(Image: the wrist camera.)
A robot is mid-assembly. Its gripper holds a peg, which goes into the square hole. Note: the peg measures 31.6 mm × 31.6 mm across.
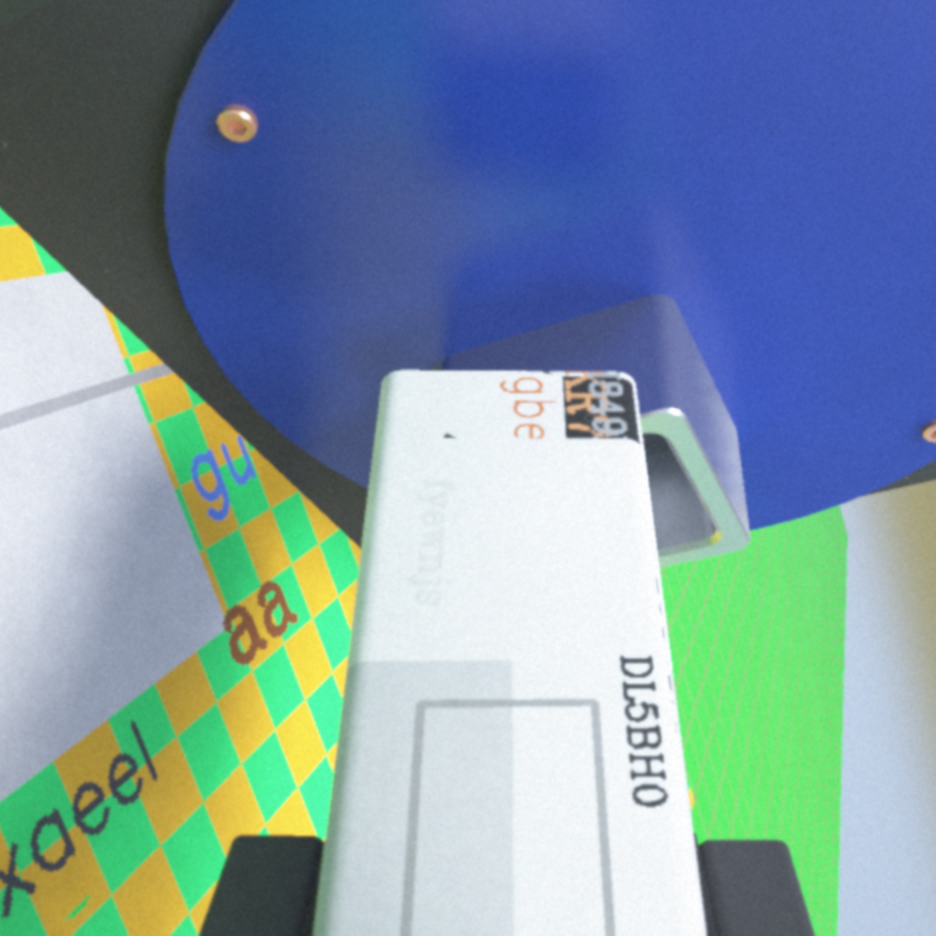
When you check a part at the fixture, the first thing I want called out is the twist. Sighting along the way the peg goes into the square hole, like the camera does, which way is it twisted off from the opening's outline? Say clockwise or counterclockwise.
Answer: clockwise
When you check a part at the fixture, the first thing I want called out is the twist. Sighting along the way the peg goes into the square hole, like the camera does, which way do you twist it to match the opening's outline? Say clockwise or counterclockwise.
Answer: counterclockwise
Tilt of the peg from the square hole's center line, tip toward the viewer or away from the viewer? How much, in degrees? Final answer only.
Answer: 9 degrees away
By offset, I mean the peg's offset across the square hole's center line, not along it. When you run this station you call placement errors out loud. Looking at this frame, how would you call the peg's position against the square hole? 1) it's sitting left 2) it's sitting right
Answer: 1
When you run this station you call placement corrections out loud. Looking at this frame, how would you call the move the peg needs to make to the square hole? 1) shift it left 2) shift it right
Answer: 2
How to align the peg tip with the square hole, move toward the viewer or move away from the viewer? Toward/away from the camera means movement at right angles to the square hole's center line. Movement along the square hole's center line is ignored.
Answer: away
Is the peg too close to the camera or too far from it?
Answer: Too close
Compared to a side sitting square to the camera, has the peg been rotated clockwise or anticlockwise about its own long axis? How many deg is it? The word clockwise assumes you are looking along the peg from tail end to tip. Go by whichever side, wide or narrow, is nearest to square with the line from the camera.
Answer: 0 degrees
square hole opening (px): (598, 512)
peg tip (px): (508, 463)
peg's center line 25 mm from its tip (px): (508, 613)
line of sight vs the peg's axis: 44 degrees
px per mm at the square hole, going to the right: 6.1
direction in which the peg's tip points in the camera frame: [-0.04, -0.70, 0.72]
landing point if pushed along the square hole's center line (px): (511, 385)
